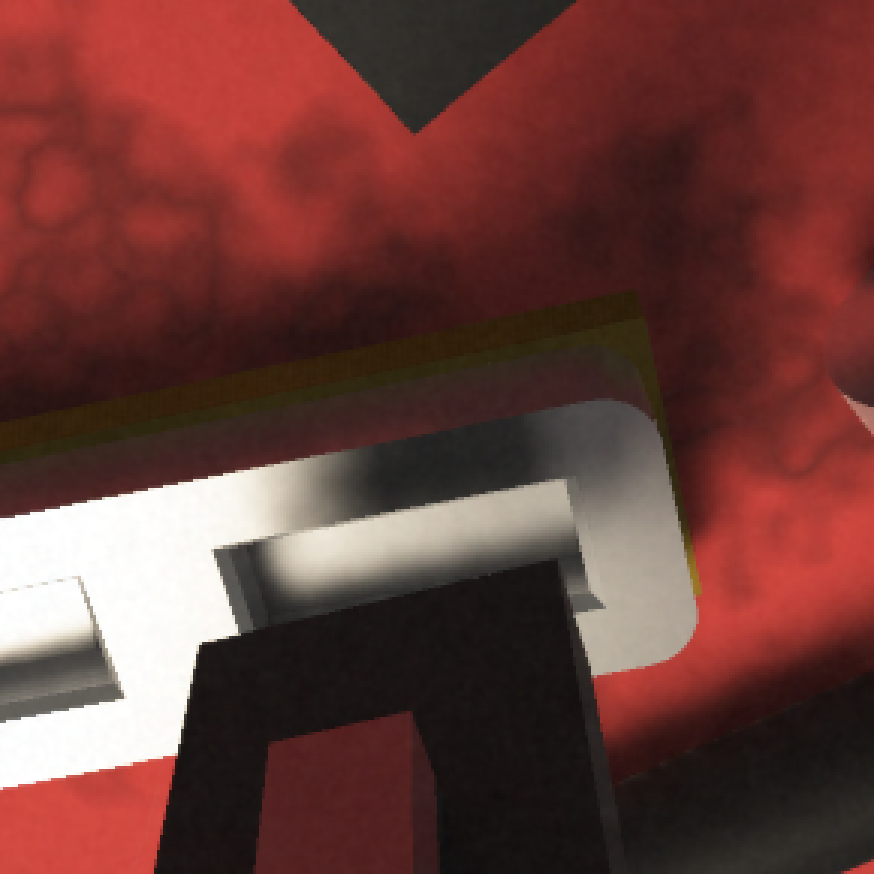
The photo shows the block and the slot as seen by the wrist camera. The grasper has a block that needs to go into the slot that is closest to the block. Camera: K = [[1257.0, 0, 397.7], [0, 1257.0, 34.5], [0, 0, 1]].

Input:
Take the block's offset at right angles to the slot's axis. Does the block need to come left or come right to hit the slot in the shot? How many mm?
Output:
Right, 2 mm
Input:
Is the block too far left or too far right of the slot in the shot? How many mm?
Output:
Left, 2 mm
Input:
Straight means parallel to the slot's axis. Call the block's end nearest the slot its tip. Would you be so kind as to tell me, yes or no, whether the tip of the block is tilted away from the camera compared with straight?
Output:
No
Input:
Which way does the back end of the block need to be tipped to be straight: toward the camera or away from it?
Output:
The back end needs to be tipped toward the camera.
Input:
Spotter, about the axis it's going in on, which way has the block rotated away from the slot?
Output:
Counterclockwise
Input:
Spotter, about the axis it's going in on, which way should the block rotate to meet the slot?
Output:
Clockwise
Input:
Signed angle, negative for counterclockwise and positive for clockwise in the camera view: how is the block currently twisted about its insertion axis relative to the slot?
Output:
-3°
